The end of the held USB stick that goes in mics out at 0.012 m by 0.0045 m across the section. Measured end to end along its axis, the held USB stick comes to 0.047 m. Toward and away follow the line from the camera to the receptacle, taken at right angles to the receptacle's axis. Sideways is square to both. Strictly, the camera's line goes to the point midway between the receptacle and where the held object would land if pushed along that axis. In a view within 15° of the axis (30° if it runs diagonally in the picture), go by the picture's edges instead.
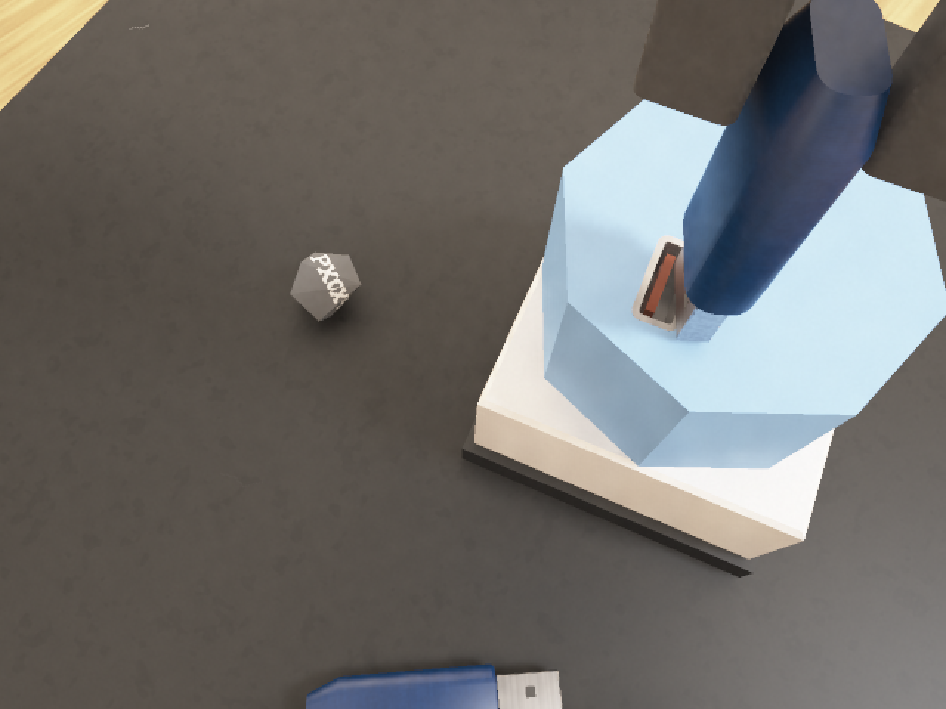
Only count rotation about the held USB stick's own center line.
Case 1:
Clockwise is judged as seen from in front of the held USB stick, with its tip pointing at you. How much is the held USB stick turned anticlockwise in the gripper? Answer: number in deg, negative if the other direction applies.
-18.7

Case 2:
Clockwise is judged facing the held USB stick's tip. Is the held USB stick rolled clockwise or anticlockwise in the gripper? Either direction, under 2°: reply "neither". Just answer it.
Clockwise

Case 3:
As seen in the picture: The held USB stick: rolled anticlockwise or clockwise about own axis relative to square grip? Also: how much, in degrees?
18.7° anticlockwise
